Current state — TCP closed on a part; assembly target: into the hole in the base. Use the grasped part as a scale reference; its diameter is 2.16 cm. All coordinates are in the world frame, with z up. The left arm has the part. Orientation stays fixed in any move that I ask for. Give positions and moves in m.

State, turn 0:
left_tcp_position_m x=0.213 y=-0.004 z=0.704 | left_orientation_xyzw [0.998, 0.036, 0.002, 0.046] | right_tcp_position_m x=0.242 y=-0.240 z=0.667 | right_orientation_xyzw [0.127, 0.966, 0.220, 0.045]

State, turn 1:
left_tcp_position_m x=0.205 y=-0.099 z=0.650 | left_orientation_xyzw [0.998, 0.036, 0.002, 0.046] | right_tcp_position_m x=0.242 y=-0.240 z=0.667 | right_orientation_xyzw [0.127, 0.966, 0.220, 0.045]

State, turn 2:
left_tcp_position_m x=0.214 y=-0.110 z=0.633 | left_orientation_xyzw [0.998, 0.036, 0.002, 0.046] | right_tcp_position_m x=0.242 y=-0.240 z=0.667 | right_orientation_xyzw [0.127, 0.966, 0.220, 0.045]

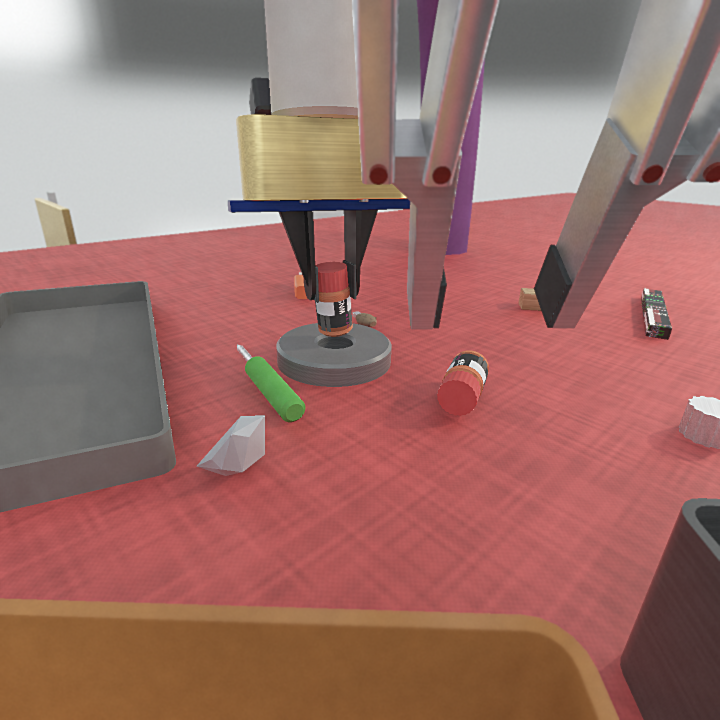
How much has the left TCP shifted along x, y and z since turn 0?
x=0.001 y=-0.106 z=-0.071
